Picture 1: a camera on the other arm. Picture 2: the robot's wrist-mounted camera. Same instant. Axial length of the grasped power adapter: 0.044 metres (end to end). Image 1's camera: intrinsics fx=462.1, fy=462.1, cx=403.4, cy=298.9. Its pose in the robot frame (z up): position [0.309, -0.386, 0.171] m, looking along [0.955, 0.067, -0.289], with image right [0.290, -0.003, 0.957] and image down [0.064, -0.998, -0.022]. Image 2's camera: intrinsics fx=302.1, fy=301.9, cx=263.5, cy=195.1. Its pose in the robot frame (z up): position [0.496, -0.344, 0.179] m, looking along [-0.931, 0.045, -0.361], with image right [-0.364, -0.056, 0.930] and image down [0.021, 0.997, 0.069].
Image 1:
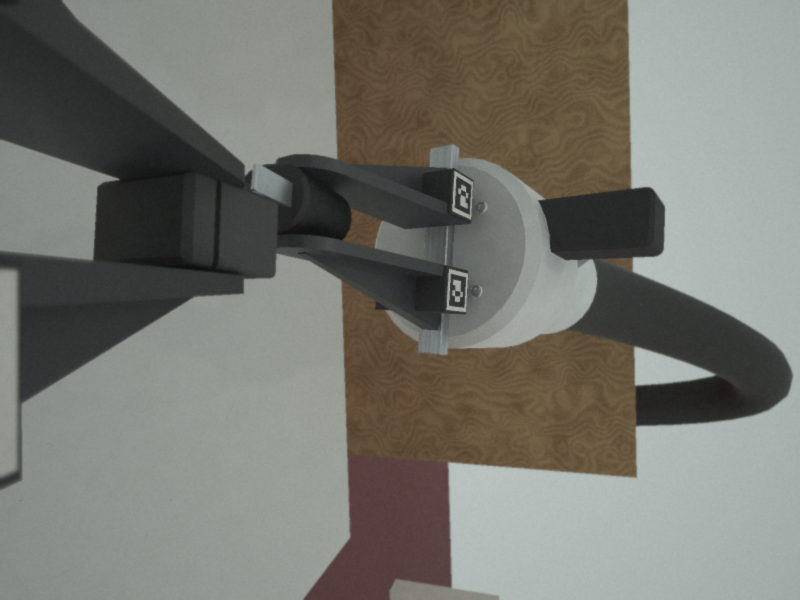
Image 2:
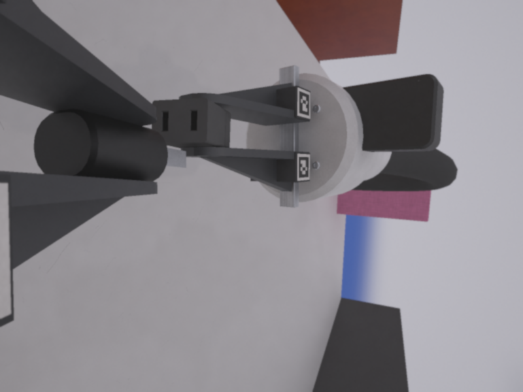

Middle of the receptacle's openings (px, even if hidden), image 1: (232, 242)
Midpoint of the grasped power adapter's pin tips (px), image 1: (230, 177)
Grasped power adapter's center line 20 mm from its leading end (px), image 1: (278, 200)
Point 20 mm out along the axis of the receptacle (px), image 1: (285, 255)
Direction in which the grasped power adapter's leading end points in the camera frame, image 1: [-0.30, -0.07, -0.95]
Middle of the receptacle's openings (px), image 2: (178, 120)
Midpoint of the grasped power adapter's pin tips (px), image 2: (171, 160)
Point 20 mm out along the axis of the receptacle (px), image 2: (145, 107)
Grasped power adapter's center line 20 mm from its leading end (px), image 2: (132, 155)
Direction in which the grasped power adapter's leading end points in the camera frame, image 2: [0.35, -0.02, 0.94]
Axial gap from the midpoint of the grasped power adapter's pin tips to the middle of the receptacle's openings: 1 mm
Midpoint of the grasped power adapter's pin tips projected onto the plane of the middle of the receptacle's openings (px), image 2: (172, 160)
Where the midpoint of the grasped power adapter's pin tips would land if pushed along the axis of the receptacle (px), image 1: (227, 176)
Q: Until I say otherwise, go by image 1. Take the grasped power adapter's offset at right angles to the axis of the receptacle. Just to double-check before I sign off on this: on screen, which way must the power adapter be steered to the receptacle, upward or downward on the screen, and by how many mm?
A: Downward, 14 mm
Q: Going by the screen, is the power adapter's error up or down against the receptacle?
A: The error is up on the screen.
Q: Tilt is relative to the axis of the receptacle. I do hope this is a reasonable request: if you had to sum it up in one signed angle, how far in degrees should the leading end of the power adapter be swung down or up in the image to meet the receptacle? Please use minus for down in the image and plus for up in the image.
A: -2°
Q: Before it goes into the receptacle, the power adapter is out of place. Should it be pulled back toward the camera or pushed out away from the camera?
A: Pulled back
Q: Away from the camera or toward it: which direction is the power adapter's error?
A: Away from the camera.
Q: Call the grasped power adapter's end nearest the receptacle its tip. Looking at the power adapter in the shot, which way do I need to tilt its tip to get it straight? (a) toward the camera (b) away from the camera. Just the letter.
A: b
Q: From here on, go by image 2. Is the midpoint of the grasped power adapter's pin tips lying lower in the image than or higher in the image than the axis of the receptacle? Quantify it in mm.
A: 16 mm lower
